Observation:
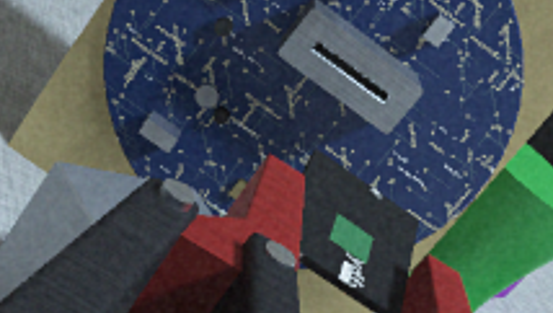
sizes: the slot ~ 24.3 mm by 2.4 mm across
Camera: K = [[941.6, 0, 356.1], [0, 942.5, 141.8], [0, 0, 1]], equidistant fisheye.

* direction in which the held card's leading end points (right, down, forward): [0.15, -0.43, 0.89]
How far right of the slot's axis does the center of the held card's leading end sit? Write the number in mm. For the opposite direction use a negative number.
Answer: 0.9
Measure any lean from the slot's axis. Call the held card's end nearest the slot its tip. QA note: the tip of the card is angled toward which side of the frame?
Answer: Right
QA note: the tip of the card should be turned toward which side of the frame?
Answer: Left
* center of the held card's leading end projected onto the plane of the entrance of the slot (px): [354, 69]
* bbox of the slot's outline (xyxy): [312, 42, 389, 102]
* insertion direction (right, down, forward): [-0.03, -0.35, 0.94]
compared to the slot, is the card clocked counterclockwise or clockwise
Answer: counterclockwise
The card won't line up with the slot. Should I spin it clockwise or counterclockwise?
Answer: Spin it 3° clockwise.
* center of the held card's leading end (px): [365, 188]
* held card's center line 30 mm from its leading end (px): [338, 274]
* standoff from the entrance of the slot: 79.6 mm
